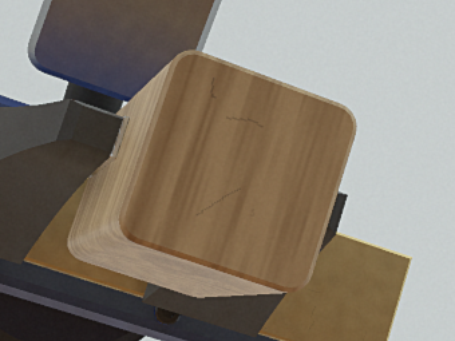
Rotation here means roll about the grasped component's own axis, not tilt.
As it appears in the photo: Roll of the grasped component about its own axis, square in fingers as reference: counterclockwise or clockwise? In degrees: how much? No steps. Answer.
0°

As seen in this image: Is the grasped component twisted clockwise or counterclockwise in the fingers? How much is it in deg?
0°

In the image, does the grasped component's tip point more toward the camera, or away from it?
Toward
